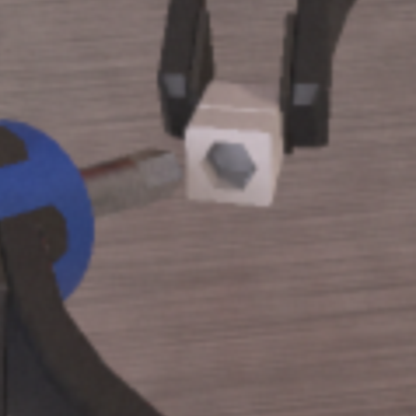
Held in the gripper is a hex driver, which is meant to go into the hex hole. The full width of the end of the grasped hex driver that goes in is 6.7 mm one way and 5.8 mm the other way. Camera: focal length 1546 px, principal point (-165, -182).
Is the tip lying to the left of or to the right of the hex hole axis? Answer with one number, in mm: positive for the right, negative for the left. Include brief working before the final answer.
Tip at (162, 172), hex hole at (228, 166)
Gap along the axis ≈ 4.2 mm
Pushed straight in, it lands at (167, 162)
Its miss has a component of 58.2 px to the left
Scale that way ≈ 7.95 px/mm
Offset = 58.2 / 7.95 = 7.3 mm
Answer: -7.3
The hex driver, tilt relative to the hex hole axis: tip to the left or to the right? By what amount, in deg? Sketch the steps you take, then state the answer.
Tip at (162, 172)
30 mm back along its center line: (32, 209)
If it were straight, that would be at (122, 256)
The difference has a component of 101.8 px to the left
At about 9.08 px/mm, that's 101.8 / 9.08 = 11.2 mm
Its tail end leans asin(11.2 / 30) = 22° that way, so its tip points to the right
Answer: Right, 22 degrees
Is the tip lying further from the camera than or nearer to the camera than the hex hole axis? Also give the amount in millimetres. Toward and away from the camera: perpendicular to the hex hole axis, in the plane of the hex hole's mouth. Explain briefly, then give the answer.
Tip at (162, 172), hex hole at (228, 166)
Gap along the axis ≈ 4.2 mm
Pushed straight in, it lands at (167, 162)
Its miss has a component of 21.5 px further from the camera
Scale that way ≈ 7.22 px/mm
Offset = 21.5 / 7.22 = 3.0 mm
Answer: Further, 3.0 mm
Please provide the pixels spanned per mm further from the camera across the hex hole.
7.3
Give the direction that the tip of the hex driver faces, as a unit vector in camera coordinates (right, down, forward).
[0.66, 0.03, 0.75]
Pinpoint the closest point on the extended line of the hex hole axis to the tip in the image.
(224, 176)
